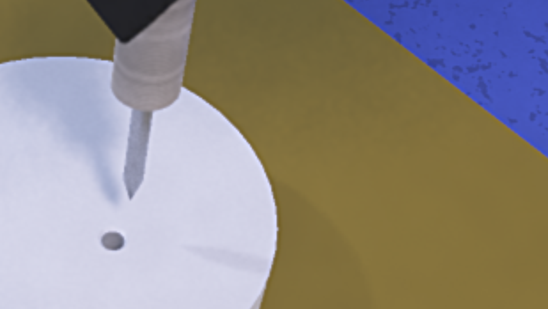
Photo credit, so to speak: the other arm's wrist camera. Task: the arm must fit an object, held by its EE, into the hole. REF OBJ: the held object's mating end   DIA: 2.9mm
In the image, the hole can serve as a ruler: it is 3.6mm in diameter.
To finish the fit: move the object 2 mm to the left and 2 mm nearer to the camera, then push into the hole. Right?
Not yet. Swing the object's rear end 2.3 deg nearer to the camera, pivoting on its tip. Then make that move, and slide it straight in.

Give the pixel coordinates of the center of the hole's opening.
(113, 238)

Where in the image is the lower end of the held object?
(130, 198)

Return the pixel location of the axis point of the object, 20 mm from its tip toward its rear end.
(143, 100)

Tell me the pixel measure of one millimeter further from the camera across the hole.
5.3

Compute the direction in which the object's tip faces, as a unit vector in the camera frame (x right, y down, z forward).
[0.00, 0.57, 0.82]

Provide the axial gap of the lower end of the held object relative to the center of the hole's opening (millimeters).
8

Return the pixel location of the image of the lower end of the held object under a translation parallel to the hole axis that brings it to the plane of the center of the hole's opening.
(126, 230)

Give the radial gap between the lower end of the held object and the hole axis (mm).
2

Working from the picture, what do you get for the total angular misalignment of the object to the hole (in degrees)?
2.3
